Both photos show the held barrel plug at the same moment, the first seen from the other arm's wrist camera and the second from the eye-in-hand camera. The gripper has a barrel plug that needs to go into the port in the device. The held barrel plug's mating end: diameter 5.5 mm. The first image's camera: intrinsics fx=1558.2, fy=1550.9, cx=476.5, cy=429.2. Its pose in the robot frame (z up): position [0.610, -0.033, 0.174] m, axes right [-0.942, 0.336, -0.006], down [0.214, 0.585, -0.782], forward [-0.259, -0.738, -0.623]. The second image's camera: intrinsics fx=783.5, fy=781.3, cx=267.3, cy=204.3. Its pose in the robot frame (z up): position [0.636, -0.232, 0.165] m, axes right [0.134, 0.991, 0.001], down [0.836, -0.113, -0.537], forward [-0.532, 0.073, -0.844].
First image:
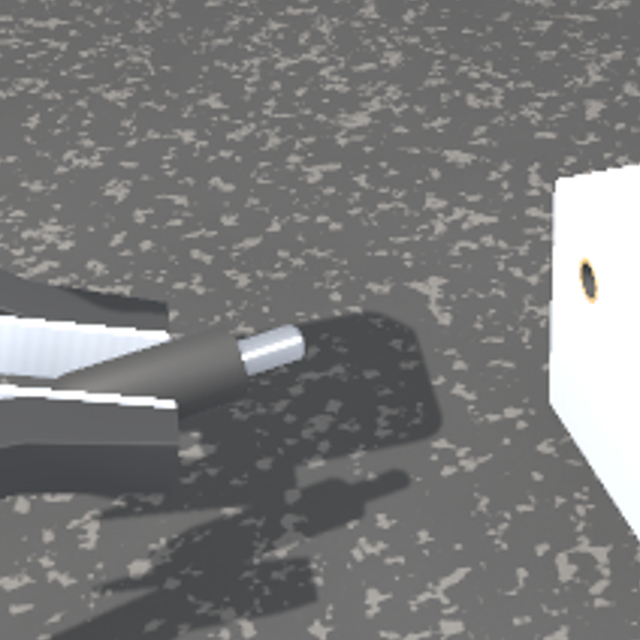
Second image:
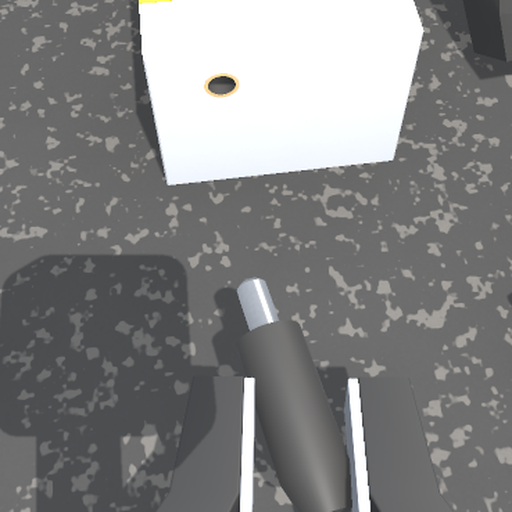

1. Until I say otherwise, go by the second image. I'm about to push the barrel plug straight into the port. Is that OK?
Not yet. Tilt the barrel plug's tail end 10 degrees to the left, pivoting on its tip. Then push it straight in.
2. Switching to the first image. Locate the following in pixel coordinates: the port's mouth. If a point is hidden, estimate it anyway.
(588, 280)
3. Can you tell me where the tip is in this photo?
(299, 340)
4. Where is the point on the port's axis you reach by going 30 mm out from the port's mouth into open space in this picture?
(411, 316)
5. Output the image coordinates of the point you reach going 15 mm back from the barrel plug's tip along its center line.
(208, 369)
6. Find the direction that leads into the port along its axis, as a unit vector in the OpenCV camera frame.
[0.94, -0.21, 0.26]
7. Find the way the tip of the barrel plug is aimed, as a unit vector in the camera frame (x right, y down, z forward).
[0.87, -0.32, 0.38]
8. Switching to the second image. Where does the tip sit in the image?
(249, 283)
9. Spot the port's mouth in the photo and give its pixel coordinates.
(221, 85)
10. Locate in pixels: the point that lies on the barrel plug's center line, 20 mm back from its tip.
(284, 383)
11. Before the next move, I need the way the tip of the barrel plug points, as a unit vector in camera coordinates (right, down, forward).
[-0.31, -0.81, 0.50]
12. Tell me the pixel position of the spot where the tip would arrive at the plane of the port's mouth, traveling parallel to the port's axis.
(222, 85)
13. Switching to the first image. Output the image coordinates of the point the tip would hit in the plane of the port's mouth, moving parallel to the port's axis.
(589, 281)
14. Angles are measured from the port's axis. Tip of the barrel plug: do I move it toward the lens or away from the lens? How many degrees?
Toward the lens, 8°
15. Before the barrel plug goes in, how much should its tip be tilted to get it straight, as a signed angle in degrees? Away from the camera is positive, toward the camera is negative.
-8°
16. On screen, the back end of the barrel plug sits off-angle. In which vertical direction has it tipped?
Down
